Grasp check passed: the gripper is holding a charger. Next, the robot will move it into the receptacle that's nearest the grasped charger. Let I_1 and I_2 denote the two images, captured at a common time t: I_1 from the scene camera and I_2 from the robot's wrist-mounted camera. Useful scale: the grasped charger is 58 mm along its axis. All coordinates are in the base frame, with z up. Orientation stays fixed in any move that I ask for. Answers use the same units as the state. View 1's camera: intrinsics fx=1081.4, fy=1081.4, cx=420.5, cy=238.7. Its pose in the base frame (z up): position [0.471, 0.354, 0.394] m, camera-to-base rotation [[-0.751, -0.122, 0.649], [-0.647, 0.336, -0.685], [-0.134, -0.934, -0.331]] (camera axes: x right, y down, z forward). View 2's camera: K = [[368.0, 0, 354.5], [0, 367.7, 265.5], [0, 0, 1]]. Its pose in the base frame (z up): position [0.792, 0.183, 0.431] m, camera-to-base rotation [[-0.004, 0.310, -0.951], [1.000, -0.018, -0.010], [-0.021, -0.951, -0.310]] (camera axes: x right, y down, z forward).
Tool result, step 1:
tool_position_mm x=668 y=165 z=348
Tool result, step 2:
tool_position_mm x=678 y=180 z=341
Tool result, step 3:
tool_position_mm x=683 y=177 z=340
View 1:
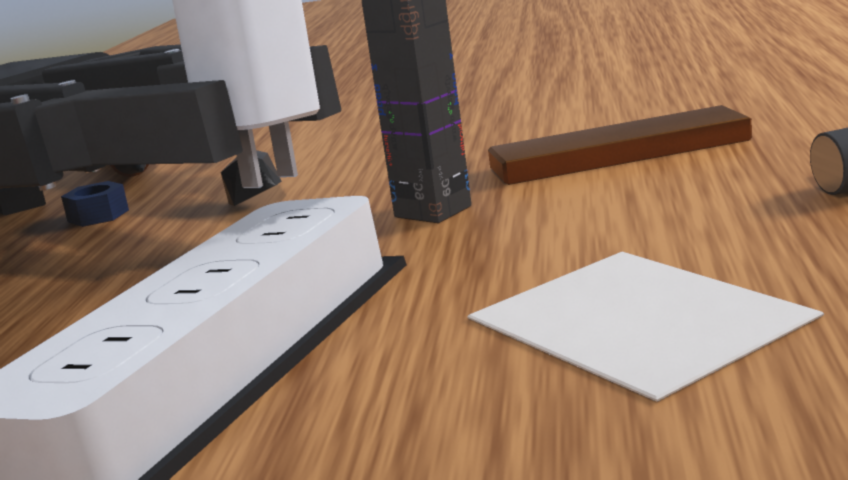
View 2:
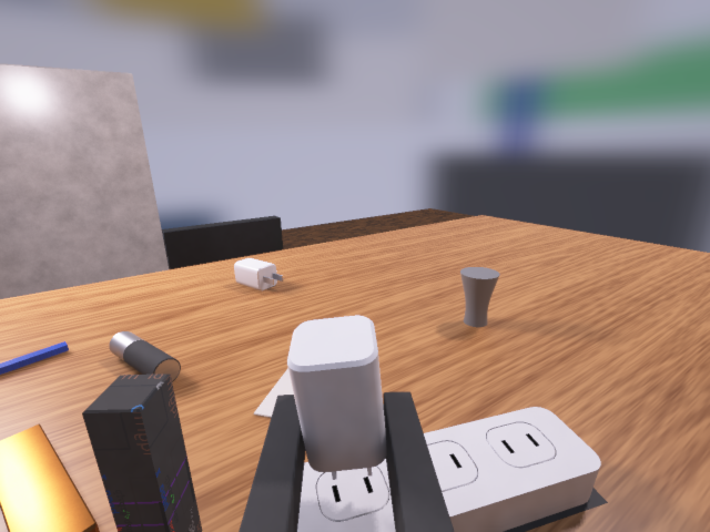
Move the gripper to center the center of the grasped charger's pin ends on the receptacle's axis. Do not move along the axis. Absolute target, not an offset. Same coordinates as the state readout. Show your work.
Now at x=683 y=177 z=340
Move by x=-2 y=0 z=0
x: 683 - 2 = 681
y: 177 + 0 = 177
z: 340 + 0 = 340
=> x=681 y=177 z=340

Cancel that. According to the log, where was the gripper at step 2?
x=678 y=180 z=341
